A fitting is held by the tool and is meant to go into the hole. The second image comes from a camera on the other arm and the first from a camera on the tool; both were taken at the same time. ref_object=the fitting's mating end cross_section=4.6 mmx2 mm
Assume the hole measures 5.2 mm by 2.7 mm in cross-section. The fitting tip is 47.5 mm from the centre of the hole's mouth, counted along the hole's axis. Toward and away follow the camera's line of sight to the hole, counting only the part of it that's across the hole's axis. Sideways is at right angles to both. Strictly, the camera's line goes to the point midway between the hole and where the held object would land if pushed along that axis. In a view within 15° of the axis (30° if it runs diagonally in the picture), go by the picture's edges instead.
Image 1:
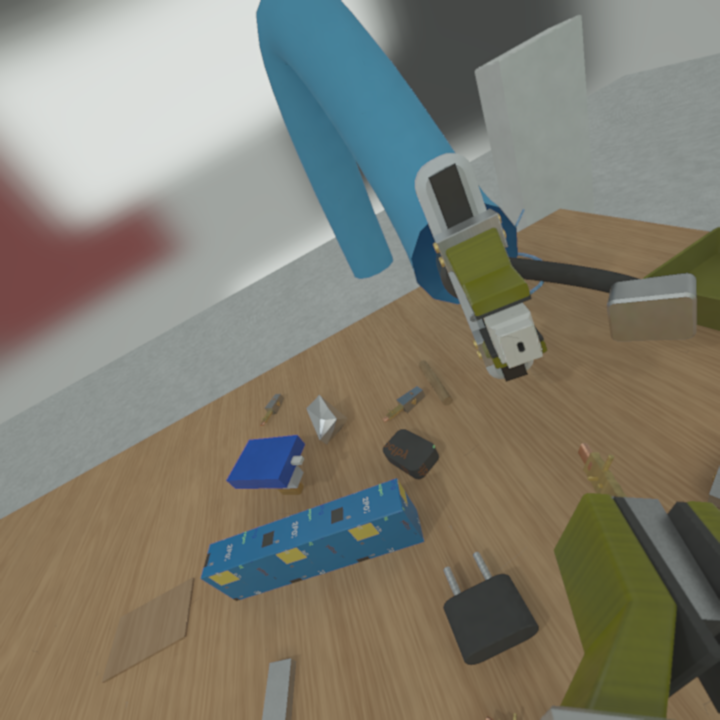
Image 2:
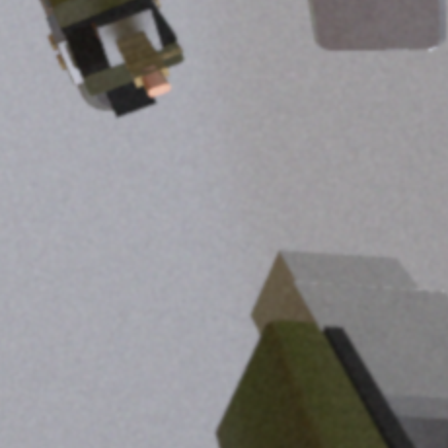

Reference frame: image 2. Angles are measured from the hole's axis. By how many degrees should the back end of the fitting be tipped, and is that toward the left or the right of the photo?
2°, toward the right.

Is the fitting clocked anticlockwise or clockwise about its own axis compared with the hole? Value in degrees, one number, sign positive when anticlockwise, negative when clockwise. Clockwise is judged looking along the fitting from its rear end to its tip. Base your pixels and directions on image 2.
-27

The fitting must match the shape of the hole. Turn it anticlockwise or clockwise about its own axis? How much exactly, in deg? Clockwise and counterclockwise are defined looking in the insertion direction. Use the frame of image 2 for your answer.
27° anticlockwise

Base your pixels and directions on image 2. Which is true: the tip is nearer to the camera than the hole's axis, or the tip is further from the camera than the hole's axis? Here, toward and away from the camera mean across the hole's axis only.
nearer

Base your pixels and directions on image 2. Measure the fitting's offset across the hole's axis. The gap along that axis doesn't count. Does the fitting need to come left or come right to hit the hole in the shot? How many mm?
Right, 7 mm

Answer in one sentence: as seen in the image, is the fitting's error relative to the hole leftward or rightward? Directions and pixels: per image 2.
Its error is leftward.
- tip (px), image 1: (582, 448)
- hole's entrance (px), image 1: (521, 347)
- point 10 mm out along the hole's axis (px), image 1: (528, 359)
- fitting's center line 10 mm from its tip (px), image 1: (599, 476)
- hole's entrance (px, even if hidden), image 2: (319, 285)
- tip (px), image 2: (159, 90)
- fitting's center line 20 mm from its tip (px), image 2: (131, 41)
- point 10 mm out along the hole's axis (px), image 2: (288, 234)
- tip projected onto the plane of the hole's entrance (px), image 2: (253, 274)
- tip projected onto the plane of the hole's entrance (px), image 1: (530, 365)
